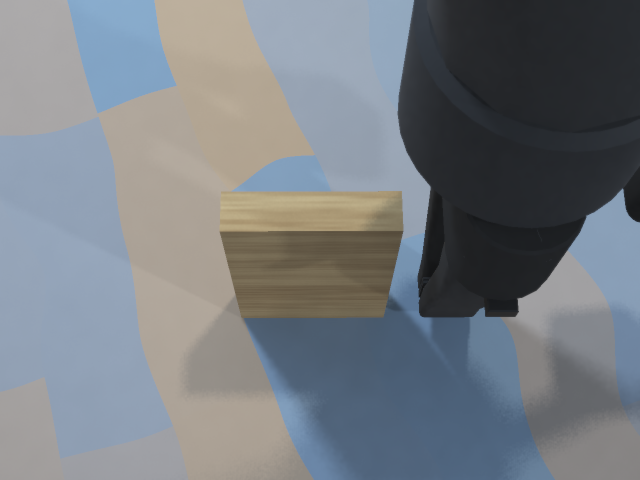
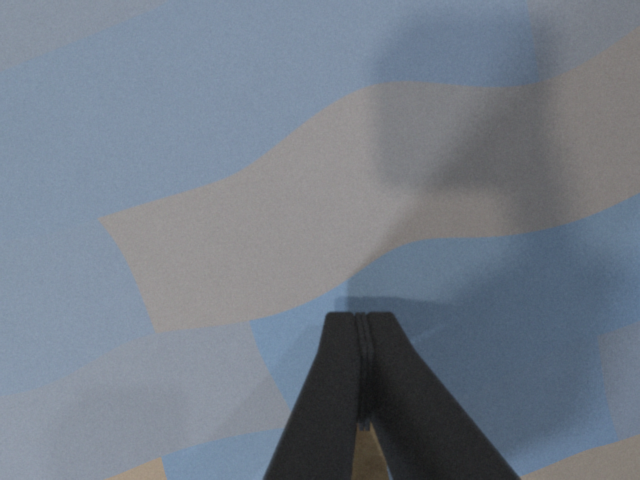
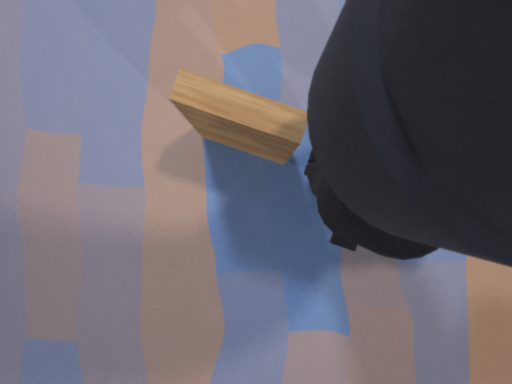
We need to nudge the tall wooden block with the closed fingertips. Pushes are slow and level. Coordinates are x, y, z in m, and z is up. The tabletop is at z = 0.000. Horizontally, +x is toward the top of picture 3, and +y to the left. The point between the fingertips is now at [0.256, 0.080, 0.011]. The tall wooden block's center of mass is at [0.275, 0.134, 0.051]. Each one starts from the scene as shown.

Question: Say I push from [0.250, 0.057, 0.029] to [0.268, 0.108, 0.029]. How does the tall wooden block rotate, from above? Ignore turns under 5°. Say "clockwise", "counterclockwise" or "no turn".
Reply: no turn

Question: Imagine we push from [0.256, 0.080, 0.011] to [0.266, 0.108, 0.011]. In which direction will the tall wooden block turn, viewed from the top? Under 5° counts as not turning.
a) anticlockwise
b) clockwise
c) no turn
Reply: c

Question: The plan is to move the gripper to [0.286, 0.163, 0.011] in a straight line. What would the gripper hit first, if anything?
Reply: The tall wooden block

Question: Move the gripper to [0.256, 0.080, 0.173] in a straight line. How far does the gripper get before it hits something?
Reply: All the way

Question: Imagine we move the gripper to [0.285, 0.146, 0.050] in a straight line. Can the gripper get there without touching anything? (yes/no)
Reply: no
